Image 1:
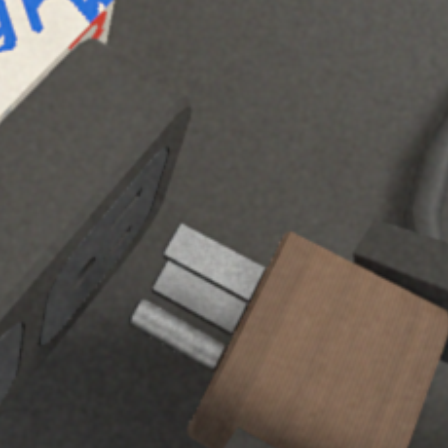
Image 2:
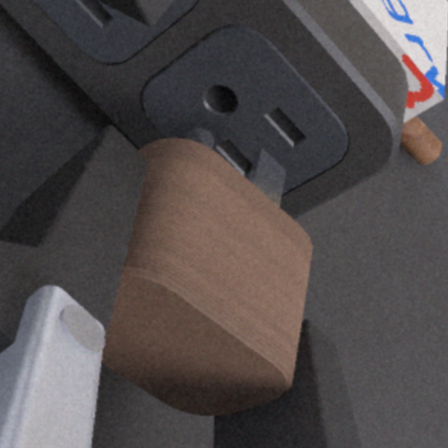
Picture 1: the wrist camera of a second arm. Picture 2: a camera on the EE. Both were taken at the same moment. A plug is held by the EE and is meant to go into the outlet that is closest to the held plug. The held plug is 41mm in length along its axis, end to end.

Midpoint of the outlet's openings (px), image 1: (104, 248)
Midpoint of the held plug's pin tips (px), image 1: (150, 281)
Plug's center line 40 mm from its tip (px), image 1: (390, 415)
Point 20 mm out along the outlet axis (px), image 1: (208, 323)
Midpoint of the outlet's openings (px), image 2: (241, 123)
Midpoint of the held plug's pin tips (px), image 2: (225, 157)
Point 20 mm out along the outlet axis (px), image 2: (209, 190)
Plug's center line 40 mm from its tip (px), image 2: (171, 346)
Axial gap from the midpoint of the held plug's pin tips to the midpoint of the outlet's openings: 8.9 mm
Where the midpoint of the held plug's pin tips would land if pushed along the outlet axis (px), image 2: (238, 130)
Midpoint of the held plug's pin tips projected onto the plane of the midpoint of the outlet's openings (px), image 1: (105, 249)
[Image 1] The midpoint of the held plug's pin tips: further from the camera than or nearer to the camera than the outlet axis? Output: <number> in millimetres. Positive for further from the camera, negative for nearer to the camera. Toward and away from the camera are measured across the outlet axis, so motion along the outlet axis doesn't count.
1.8
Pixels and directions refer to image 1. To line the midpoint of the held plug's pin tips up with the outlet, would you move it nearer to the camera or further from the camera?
Nearer
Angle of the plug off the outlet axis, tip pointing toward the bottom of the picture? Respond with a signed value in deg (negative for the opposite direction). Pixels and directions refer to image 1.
7
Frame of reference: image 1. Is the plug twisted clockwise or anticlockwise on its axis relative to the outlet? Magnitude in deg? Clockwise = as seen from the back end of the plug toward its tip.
0°
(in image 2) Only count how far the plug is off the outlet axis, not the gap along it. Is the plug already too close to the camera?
No
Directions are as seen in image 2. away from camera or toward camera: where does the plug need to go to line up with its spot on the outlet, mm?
toward camera, 1.8 mm
